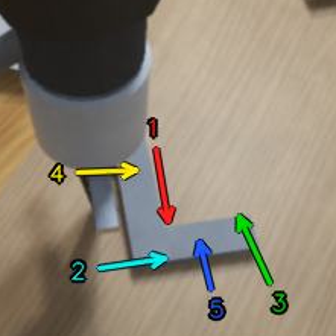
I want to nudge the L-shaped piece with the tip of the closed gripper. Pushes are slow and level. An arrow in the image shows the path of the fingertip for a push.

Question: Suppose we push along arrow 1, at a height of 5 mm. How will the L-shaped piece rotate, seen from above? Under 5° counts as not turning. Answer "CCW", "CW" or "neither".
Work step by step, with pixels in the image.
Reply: The push goes from (156, 149) to (168, 221).
In the image, it goes mostly down.
The center of mass is at (166, 215).
The push's line passes through the center of mass.
Pushing down, through the center of mass, slides it with almost no turn.
Answer: neither
